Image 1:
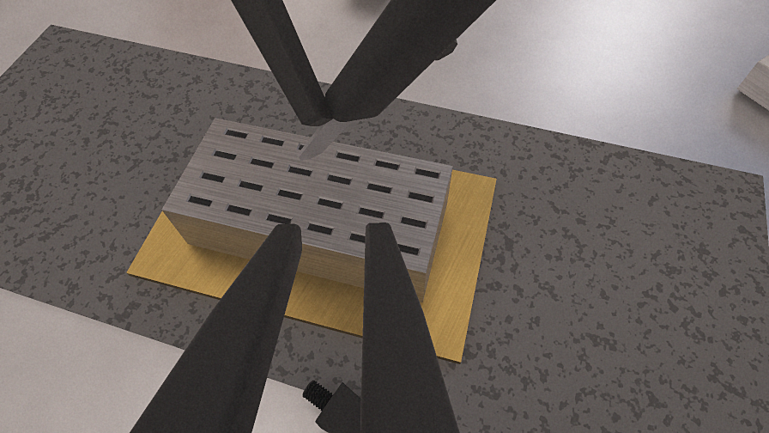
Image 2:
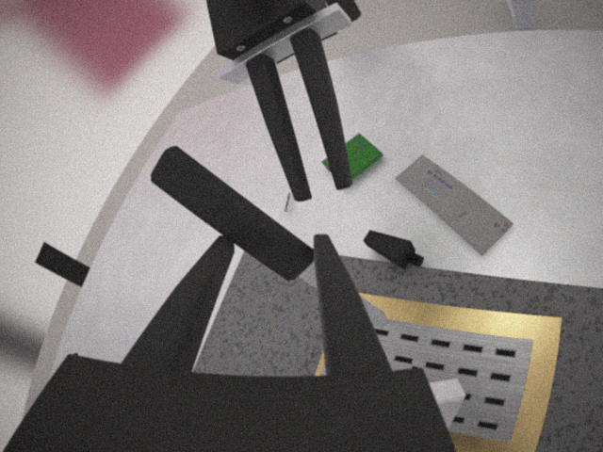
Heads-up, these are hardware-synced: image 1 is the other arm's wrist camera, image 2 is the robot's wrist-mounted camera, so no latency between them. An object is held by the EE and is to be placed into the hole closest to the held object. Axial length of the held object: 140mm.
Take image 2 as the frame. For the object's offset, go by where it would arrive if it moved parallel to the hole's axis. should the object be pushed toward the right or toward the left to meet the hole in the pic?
toward the right
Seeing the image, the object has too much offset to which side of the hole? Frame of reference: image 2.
The left
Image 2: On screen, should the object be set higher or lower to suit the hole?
higher
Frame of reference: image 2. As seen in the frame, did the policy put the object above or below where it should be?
Below
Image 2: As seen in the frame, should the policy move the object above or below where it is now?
Above
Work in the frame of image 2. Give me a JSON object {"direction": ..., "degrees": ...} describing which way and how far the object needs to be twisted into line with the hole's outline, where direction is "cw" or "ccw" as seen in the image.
{"direction": "cw", "degrees": 37.6}
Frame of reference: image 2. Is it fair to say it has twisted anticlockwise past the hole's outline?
Yes
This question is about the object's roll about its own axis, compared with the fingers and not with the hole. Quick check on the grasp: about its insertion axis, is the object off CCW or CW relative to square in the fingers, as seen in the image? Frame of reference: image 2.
CW
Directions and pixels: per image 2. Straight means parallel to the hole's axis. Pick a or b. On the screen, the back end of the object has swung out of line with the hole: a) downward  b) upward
b
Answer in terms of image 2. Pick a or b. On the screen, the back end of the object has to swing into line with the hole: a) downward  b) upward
a
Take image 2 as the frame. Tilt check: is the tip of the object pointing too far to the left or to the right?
right
